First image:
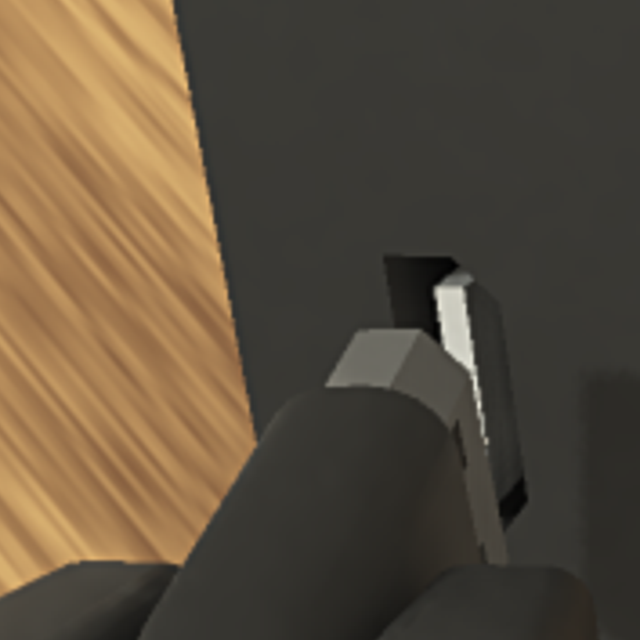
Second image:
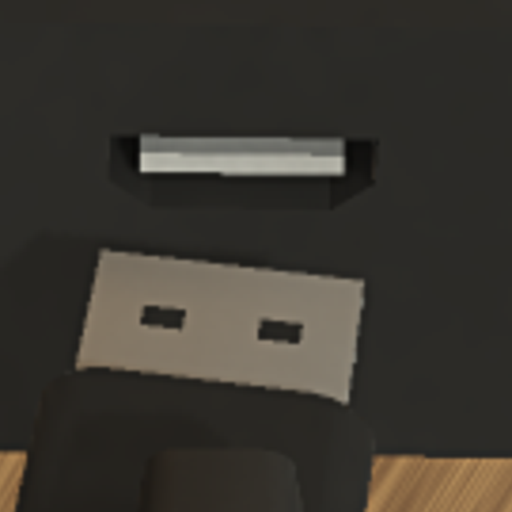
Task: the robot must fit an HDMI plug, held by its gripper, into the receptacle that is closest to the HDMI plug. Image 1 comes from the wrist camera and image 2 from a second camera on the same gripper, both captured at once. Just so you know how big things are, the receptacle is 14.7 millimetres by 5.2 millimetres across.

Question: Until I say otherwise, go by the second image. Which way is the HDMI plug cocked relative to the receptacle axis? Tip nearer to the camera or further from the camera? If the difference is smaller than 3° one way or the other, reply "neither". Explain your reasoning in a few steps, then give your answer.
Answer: If it were straight, the HDMI plug would be seen about 45° from end-on
It's seen about 50° from end-on
Its back end leans 50 - 45 = 5° further from the camera, so its tip points nearer to the camera
=> nearer

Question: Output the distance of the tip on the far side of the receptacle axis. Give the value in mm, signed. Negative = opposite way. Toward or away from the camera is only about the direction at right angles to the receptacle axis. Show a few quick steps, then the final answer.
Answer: The second image: tip at (232, 290), receptacle at (241, 174)
The first image: tip at (441, 466), receptacle at (460, 404)
Let g be the gap along the axis, d the offset away from the second image's camera, and s the offset to the right in the second image
s ≈ -0.6 mm
In the second image it looks 6.1 mm out along the axis: 0.68 g + 0.74 d = 6.1
In the first image it looks 2.7 mm out along the axis: 0.44 g - 0.68 d - 0.58 s = 2.7
Solving: g = 7.5 mm, d = 1.4 mm
=> 1.4

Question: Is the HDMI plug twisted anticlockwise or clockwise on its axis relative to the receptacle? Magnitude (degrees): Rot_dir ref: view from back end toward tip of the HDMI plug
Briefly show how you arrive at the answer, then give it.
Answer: Across its tip, its midline runs from (103, 274) to (361, 305)
Matched to the receptacle, that would run from (103, 274) to (361, 305)
So it's rolled about 0°
=> 0°
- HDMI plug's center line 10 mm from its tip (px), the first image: (389, 575)
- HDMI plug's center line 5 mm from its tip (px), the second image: (218, 362)
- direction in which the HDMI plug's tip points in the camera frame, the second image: [0.14, -0.83, 0.54]
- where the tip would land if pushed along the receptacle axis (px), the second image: (231, 192)
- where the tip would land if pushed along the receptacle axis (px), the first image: (490, 415)

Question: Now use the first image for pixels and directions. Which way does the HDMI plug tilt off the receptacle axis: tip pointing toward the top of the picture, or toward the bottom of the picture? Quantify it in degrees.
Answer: up, 8°
